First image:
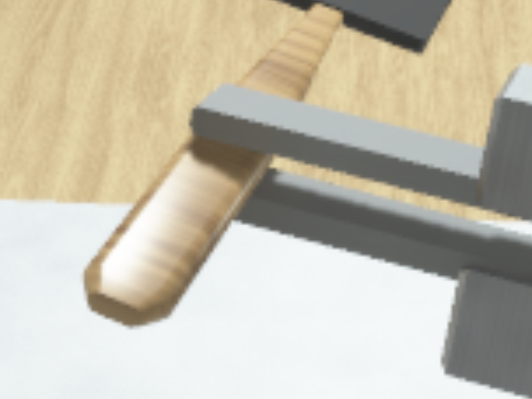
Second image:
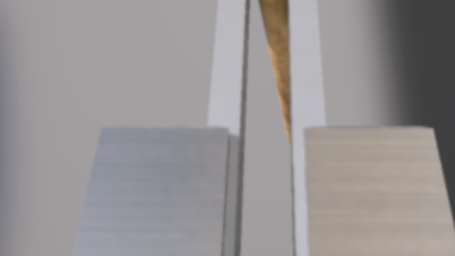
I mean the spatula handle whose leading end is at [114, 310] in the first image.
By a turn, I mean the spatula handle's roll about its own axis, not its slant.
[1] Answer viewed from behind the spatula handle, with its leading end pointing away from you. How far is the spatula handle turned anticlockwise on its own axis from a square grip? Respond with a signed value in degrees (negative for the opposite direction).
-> 8.2
